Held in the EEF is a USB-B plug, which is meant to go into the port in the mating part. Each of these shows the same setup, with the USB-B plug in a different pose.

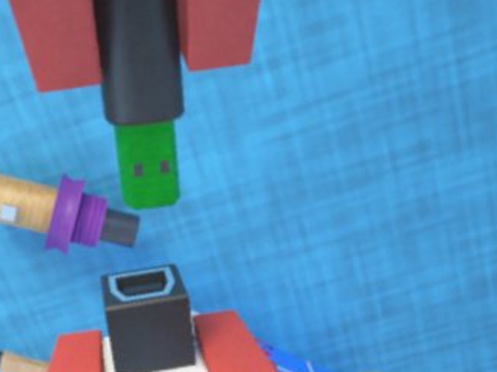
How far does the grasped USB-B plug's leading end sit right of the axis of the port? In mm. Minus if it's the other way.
3.1

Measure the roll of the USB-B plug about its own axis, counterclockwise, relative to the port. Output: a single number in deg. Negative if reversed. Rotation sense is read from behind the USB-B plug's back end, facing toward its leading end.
0

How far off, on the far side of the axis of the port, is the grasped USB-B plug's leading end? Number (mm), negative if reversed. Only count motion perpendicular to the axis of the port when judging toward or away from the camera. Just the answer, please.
-8.1
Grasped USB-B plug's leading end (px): [151, 200]
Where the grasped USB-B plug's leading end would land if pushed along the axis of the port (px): [164, 305]
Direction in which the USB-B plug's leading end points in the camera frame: [0.09, 0.93, 0.37]

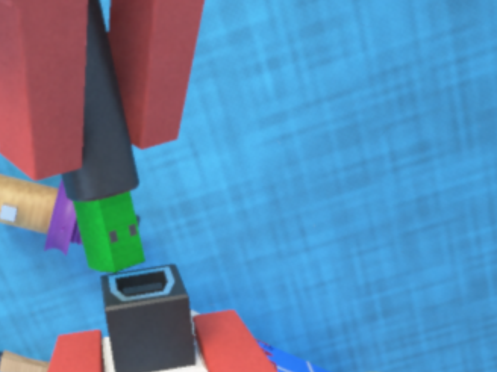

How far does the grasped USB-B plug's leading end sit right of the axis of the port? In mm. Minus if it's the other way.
-3.1

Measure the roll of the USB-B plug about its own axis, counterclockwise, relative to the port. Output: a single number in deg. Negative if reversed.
25

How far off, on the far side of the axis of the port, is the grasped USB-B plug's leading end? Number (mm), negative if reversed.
0.6
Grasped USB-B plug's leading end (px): [120, 264]
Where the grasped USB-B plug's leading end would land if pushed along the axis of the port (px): [123, 285]
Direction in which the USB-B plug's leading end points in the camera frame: [0.21, 0.95, 0.23]

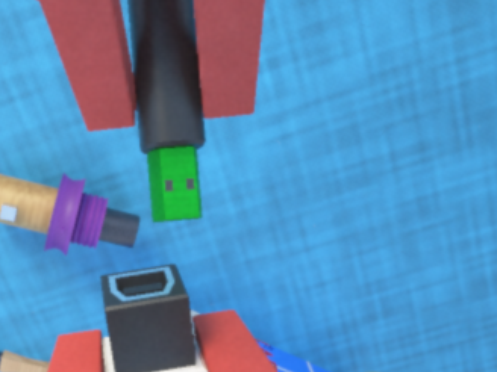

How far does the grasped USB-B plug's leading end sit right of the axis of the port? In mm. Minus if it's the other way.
7.3

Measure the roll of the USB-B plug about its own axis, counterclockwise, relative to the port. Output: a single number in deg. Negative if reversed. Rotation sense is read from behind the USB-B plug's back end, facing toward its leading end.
2

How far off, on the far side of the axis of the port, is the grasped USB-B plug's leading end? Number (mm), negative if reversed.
6.3
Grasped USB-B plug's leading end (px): [178, 220]
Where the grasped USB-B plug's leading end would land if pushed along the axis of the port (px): [183, 262]
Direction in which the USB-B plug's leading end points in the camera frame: [0.08, 1.00, 0.00]

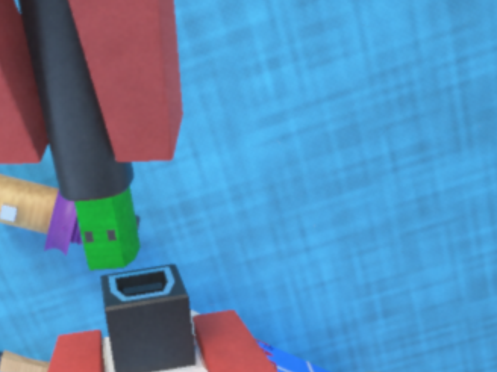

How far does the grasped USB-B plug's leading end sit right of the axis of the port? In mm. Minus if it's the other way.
-4.2

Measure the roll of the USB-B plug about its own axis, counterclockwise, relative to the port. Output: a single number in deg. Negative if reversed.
-17

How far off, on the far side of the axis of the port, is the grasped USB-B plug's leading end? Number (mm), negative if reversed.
-1.6
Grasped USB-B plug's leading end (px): [112, 259]
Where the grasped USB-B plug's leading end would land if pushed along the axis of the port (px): [117, 292]
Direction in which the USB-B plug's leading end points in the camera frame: [0.15, 0.91, 0.37]

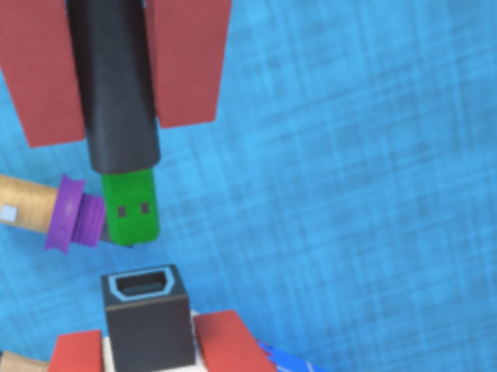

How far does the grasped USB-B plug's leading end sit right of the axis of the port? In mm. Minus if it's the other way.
0.0

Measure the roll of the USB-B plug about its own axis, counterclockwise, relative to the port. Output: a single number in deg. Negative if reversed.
0

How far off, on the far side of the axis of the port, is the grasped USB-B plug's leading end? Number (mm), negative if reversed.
0.0
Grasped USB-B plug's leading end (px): [135, 235]
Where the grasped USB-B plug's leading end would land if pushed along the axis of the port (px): [142, 284]
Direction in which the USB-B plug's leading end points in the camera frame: [0.12, 0.92, 0.37]
